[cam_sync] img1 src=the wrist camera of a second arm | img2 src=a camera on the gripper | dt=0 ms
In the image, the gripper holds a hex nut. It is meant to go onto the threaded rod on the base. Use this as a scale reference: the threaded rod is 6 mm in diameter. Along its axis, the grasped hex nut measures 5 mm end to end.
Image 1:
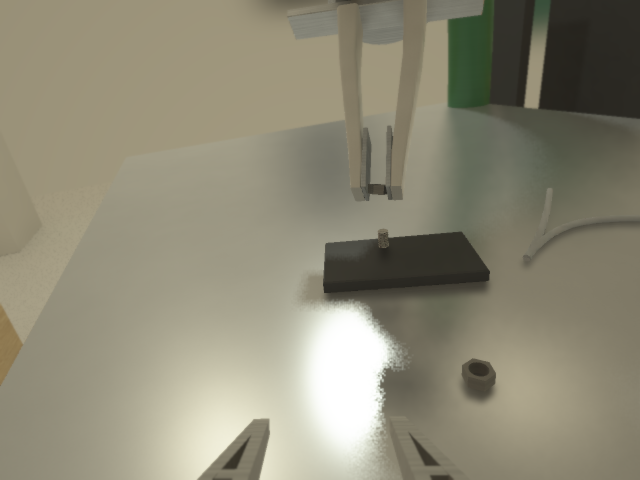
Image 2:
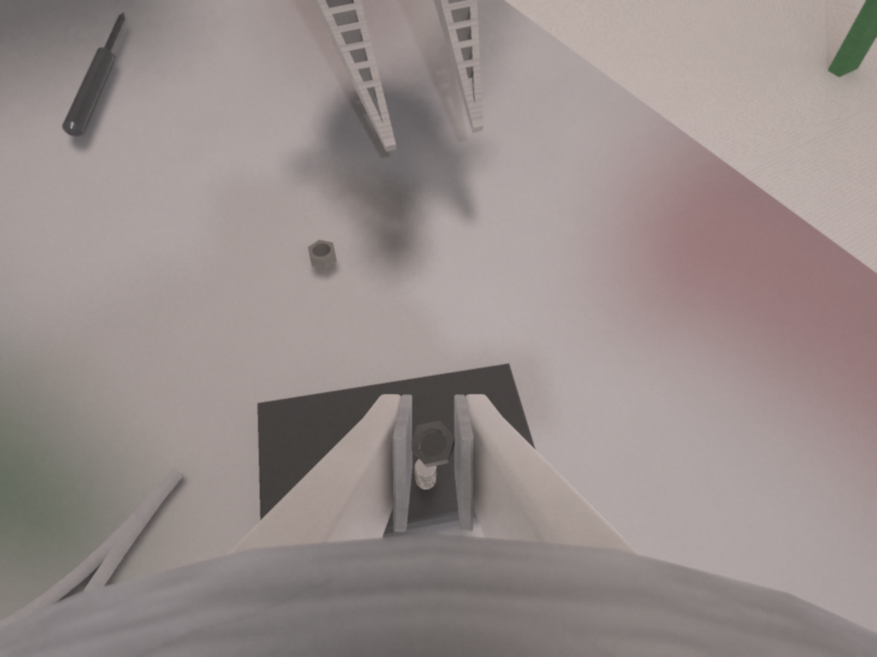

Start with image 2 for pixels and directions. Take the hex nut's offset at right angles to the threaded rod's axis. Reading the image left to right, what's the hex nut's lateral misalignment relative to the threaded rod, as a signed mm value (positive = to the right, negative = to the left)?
+2 mm

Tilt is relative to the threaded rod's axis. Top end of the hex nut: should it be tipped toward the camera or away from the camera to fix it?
away

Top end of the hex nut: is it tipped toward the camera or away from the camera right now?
toward

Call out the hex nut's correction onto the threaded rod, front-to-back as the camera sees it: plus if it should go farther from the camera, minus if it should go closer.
+4 mm

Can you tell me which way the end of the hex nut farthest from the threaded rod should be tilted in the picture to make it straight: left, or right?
Right
